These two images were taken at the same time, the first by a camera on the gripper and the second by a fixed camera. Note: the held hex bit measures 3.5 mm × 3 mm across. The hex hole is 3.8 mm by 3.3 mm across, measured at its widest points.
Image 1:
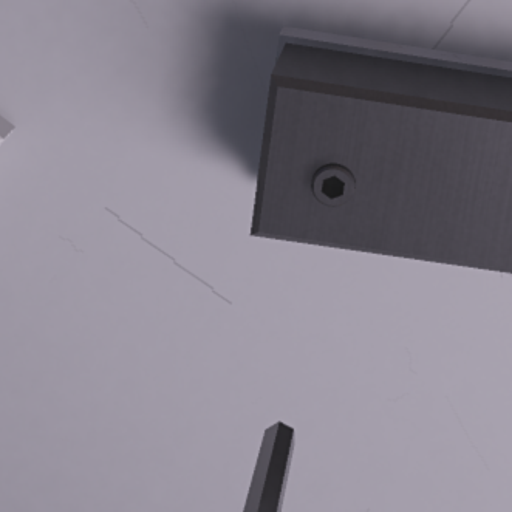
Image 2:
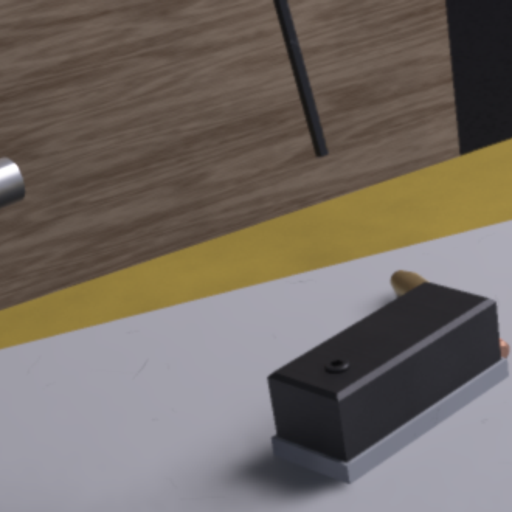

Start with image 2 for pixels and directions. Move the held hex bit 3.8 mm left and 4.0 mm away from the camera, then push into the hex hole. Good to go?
Not yet. Tilt the held hex bit's back end 7° right and 9° toward the camera, pivoting on its tip. Turn it 10° clockwise, as seen from its back end. Then make that move, and slide it straight in.
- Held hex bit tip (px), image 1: (280, 436)
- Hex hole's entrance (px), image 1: (332, 187)
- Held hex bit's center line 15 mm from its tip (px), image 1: (266, 496)
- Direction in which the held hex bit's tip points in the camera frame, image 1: [-0.06, -0.08, 0.99]
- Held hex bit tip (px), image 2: (322, 155)
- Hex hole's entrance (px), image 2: (336, 363)
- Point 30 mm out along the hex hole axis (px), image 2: (321, 257)
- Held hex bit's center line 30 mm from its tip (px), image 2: (288, 31)
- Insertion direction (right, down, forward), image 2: [0.12, 0.86, 0.49]
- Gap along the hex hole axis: 57.7 mm
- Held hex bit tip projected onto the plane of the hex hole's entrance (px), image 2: (352, 368)
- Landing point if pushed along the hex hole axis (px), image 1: (327, 222)

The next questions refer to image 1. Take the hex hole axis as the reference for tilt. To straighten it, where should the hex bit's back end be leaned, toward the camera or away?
It should be leaned away from the camera.

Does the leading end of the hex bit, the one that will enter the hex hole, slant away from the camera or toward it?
away
